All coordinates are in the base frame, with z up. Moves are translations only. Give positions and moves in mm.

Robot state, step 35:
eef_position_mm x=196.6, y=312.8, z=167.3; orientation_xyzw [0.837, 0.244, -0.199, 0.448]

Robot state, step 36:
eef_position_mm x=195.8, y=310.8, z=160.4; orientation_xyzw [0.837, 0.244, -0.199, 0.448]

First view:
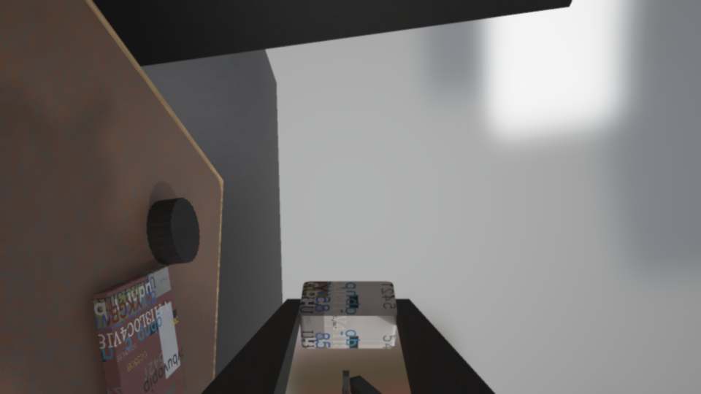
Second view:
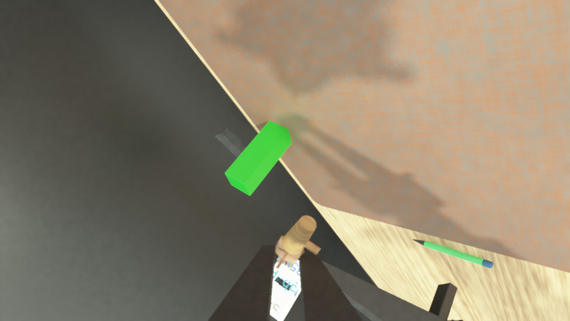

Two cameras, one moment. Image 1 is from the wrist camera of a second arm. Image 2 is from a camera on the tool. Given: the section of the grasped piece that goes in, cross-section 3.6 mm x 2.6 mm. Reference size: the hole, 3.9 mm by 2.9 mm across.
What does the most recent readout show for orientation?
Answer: [0.837, 0.244, -0.199, 0.448]
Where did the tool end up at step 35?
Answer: x=196.6, y=312.8, z=167.3
